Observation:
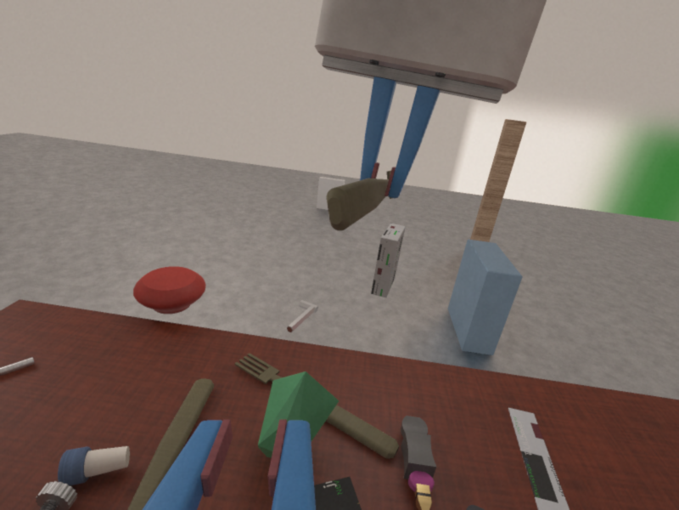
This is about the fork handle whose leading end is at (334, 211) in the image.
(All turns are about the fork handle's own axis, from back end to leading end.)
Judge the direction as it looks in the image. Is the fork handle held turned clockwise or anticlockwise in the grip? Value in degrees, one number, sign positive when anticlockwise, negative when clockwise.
22

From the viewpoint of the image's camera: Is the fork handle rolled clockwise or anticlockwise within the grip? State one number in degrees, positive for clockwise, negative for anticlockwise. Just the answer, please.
-22
